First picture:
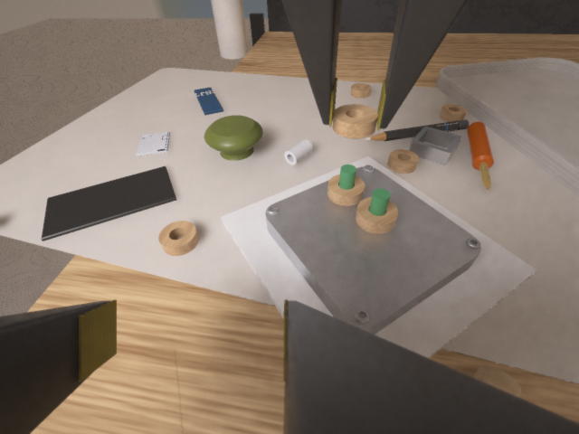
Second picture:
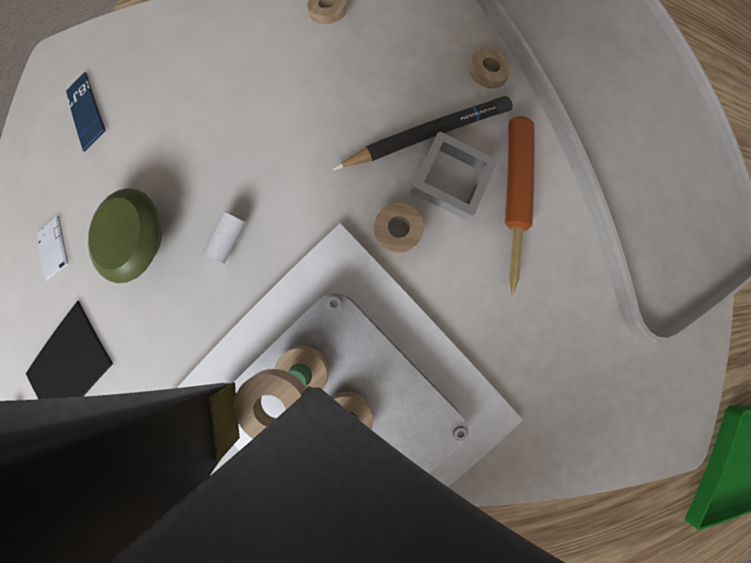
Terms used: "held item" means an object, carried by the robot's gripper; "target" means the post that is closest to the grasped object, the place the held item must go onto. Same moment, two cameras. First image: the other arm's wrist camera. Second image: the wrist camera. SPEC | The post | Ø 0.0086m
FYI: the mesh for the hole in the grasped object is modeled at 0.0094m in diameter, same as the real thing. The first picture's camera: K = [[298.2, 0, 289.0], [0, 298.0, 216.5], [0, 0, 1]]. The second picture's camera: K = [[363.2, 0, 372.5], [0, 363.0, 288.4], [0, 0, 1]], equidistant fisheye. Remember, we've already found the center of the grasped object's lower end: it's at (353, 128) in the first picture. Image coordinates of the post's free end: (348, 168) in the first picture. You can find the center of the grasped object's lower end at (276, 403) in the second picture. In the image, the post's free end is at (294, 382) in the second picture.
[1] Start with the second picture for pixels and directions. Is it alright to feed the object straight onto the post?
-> Yes. It's lined up and straight, so guide it straight on.
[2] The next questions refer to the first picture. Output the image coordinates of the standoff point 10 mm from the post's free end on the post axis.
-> (350, 153)
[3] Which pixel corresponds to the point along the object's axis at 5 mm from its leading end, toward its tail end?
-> (355, 118)
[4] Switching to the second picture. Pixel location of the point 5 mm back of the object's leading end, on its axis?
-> (271, 408)
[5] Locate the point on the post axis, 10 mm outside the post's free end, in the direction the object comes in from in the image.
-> (287, 390)
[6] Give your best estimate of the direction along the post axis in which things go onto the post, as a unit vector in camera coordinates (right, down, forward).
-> [0.00, 0.00, 1.00]
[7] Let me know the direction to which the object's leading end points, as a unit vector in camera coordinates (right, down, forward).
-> [0.00, 0.00, 1.00]
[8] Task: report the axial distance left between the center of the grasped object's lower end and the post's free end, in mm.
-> 24 mm
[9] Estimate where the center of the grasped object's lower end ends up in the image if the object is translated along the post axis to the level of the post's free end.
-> (293, 382)
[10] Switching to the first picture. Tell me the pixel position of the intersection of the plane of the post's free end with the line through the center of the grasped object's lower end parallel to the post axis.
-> (348, 168)
